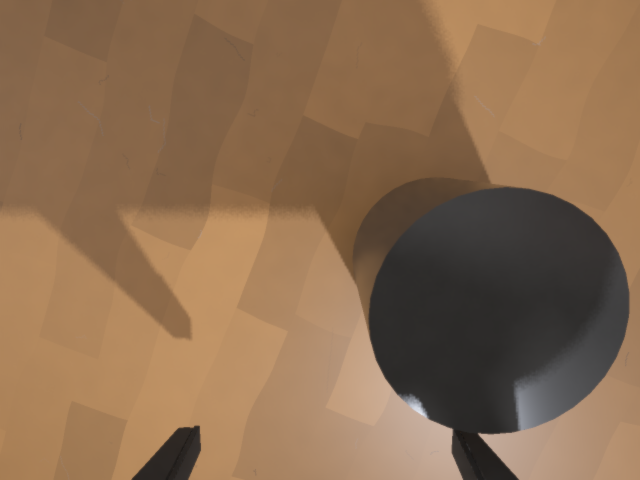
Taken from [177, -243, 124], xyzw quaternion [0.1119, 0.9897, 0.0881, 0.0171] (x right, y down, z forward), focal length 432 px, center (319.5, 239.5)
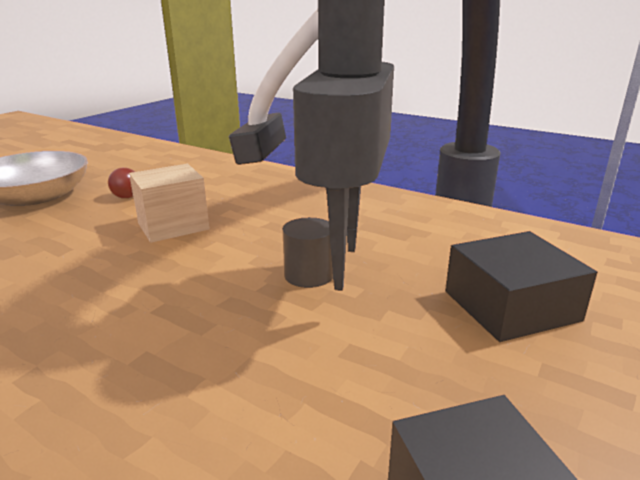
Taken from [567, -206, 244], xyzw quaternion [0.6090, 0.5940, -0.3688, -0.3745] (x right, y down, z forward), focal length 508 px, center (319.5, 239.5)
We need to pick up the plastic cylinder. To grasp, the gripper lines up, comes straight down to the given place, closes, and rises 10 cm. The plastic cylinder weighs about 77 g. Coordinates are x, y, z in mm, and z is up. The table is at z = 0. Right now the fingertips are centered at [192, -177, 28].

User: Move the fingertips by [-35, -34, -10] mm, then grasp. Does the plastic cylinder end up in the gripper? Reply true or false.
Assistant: true

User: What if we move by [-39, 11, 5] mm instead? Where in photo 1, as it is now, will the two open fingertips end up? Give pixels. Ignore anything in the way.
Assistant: [365, 460] and [631, 463]

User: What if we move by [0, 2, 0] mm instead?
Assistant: [203, 446] and [453, 448]
